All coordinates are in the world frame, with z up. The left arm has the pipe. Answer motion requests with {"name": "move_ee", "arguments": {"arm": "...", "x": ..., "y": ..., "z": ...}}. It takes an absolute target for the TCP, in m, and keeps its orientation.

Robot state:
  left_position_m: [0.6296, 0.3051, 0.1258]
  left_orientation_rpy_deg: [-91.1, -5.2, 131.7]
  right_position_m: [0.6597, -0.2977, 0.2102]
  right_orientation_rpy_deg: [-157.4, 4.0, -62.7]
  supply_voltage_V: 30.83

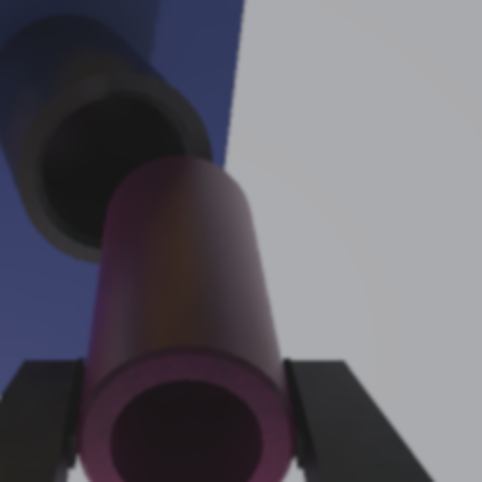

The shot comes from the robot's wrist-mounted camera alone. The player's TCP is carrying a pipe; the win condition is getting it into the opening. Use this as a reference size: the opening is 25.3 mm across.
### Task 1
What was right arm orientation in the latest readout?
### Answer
[-157.4, 4.0, -62.7]
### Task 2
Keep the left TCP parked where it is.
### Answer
{"name": "move_ee", "arguments": {"arm": "left", "x": 0.6296, "y": 0.3051, "z": 0.1258}}
